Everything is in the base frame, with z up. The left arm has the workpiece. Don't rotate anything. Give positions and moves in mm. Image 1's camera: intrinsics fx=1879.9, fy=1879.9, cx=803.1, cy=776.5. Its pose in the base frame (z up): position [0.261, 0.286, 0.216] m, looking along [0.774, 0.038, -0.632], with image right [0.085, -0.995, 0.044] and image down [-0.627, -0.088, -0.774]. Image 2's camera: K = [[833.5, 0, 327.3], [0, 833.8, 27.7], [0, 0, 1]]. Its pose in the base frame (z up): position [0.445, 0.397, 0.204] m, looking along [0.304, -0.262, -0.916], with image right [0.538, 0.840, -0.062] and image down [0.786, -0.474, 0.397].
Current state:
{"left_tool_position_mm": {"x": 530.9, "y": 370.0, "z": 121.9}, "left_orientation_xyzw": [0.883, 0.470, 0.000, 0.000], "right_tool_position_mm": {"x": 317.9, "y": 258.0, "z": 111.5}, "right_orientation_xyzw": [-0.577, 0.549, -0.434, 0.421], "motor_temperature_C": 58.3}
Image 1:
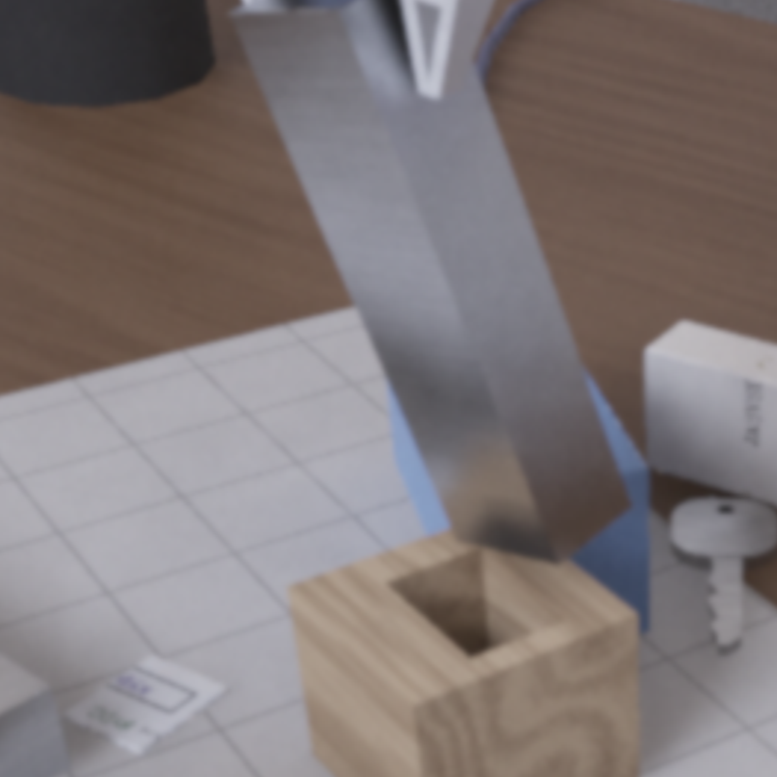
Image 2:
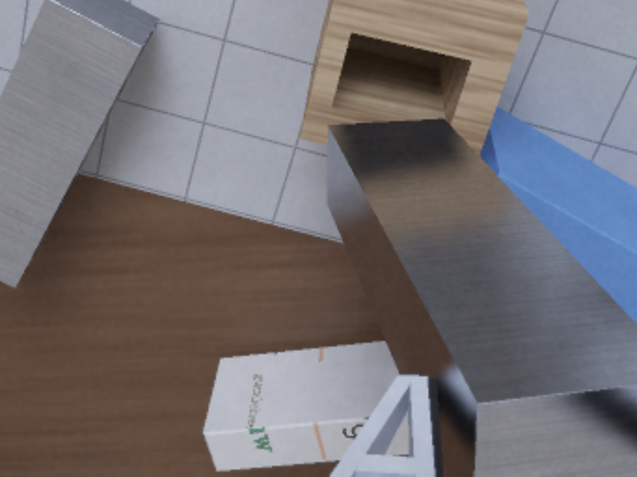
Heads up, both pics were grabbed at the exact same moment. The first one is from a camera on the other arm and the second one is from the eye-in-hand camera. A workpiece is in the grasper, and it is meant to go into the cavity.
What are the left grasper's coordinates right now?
{"x": 530.9, "y": 370.0, "z": 121.9}
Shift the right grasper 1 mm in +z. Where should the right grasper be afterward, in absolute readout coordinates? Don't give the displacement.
{"x": 317.9, "y": 258.0, "z": 112.5}
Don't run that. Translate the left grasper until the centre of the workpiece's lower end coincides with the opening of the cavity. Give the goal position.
{"x": 520.9, "y": 380.0, "z": 112.1}
